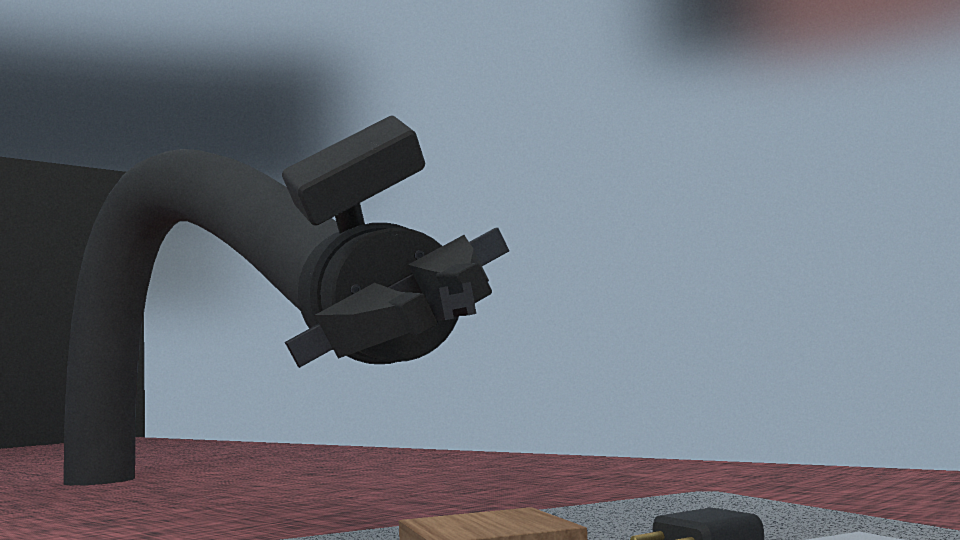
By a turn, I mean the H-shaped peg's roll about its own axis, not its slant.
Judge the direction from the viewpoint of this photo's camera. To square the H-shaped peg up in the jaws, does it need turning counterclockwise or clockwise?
counterclockwise
